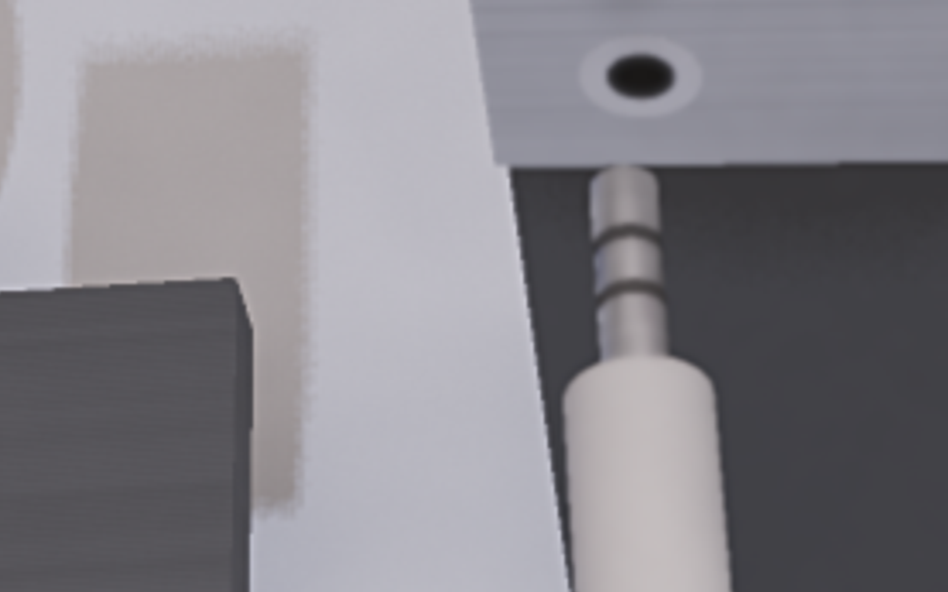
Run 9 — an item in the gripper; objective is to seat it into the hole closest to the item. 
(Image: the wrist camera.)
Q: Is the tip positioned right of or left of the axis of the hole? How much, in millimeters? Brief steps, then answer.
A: Tip at (623, 179), hole at (640, 76)
Gap along the axis ≈ 7.0 mm
Pushed straight in, it lands at (624, 75)
Its miss has a component of 16.3 px left
Scale that way ≈ 18.24 px/mm
Offset = 16.3 / 18.24 = 0.9 mm
Answer: Left, 0.9 mm

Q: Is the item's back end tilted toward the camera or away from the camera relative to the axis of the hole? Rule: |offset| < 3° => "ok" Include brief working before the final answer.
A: If it were straight, the item would be seen about 52° from end-on
It's seen about 52° from end-on
Its back end leans 52 - 52 = 0°
Answer: ok

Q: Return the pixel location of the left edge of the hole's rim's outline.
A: (605, 75)

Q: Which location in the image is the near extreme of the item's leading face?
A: (623, 165)

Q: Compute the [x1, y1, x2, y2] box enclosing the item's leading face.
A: [600, 165, 645, 193]

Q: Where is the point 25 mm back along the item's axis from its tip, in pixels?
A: (652, 585)

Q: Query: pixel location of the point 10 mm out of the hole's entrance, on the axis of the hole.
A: (639, 225)

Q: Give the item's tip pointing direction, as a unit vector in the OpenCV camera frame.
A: [-0.07, -0.91, 0.42]

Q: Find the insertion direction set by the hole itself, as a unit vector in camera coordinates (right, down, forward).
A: [0.00, -0.91, 0.42]

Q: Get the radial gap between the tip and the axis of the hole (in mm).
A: 0.9 mm
